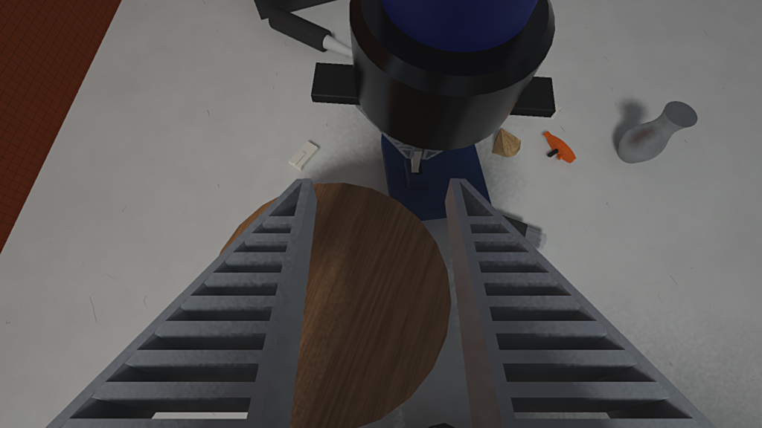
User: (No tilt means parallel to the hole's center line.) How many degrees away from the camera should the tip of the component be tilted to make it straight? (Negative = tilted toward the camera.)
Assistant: 7°

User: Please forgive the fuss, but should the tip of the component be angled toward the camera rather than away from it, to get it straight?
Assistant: No

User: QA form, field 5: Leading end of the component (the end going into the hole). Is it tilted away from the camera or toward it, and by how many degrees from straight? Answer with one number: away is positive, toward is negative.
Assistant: -7°

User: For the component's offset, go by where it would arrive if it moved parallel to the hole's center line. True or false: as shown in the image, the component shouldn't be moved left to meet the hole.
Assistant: True

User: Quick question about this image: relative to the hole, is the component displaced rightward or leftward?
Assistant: It's displaced leftward.

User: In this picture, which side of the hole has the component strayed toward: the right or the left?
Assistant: It has strayed toward the left.

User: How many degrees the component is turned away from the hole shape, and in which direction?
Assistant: 9° clockwise

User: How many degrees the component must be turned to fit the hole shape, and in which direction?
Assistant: 9° counterclockwise
